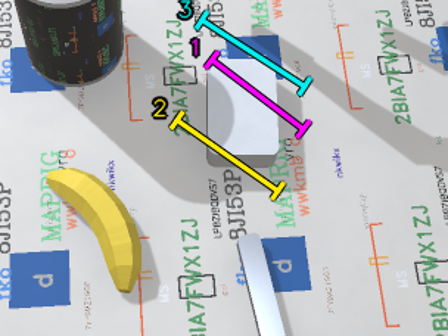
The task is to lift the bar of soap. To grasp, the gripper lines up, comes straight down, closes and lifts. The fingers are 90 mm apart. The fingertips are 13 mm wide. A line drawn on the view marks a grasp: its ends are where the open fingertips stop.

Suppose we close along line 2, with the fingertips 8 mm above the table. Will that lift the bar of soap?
No.
